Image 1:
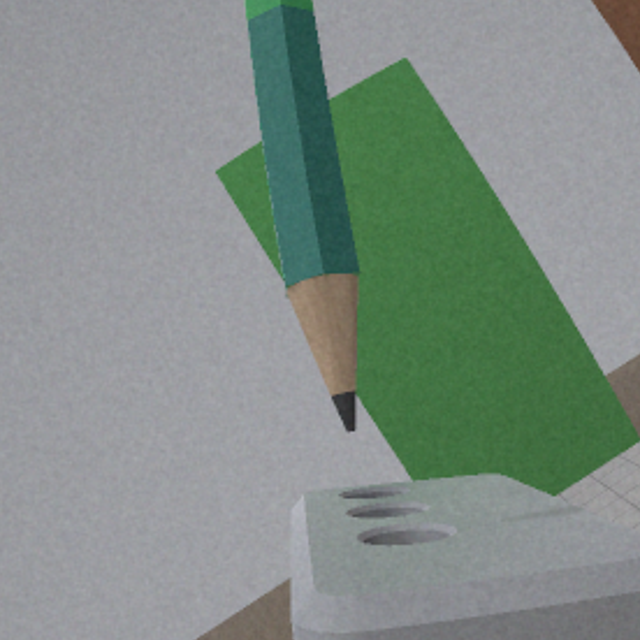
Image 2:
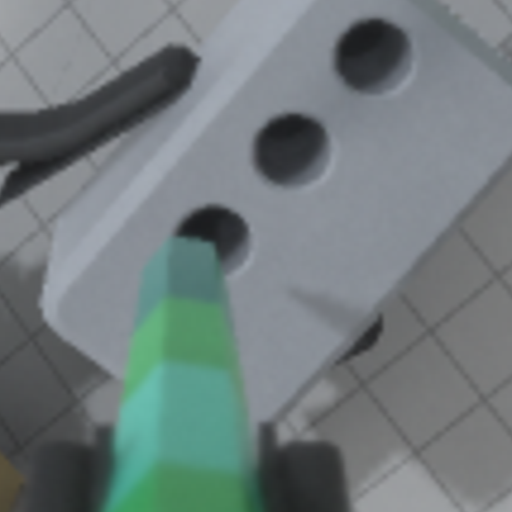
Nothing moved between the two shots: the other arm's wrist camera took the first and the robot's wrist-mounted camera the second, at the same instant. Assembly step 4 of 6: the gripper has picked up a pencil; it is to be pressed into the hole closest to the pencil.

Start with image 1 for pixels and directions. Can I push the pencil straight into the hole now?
No. Swing the pencil's rear end 8° right and 7° to the near side, pivoting on its leading end. Shift the pencil 4.9 mm right and 0.5 mm to the far side. Then slide it straight in.

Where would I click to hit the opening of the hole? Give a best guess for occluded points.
(406, 533)

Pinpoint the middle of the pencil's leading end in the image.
(351, 431)

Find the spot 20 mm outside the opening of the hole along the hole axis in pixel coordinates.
(392, 341)

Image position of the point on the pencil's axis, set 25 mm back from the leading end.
(307, 203)

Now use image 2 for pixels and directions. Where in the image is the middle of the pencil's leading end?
(184, 250)

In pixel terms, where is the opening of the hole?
(214, 244)

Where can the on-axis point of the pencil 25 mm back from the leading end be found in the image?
(185, 291)

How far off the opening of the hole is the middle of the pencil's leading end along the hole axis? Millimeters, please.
11.1 mm

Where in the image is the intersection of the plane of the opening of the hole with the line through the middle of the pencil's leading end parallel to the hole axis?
(183, 220)

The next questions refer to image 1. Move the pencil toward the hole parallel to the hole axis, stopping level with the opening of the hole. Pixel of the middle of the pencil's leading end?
(360, 538)
